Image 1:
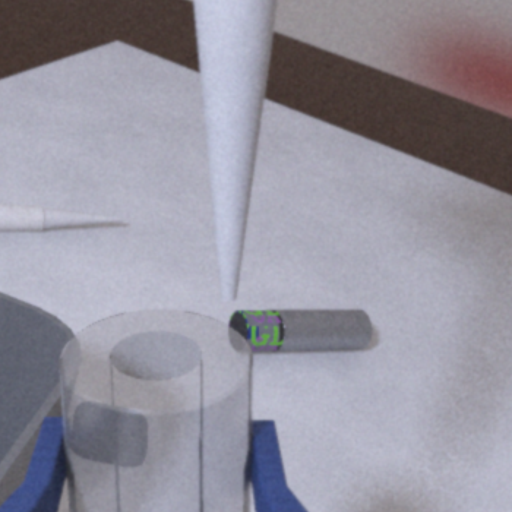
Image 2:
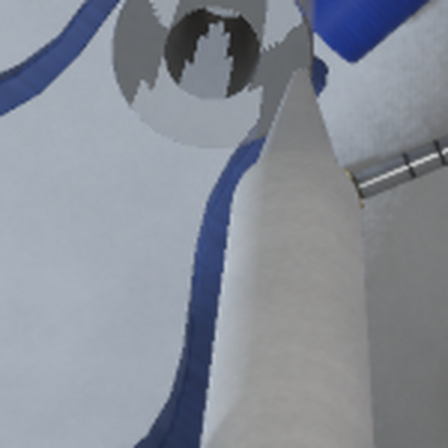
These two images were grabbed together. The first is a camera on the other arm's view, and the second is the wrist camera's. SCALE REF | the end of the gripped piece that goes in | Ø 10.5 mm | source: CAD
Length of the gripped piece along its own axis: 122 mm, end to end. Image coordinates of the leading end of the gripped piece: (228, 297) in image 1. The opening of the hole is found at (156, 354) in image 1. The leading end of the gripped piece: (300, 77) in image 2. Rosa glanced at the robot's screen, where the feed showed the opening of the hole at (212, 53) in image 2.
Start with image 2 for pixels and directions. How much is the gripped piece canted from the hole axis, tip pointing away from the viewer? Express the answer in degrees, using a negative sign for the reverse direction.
-1
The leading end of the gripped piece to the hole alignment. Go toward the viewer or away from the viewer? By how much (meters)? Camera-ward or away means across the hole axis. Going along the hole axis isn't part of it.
0.000 m
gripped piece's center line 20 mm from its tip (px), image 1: (231, 156)
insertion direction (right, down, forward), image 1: [0.02, 0.94, 0.35]
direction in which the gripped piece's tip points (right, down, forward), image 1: [0.01, 0.93, 0.36]
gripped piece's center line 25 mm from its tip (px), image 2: (298, 145)
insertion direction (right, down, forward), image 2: [0.02, -0.22, 0.98]
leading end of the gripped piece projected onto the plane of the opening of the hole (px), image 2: (301, 65)
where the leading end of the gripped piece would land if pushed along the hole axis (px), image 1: (228, 332)
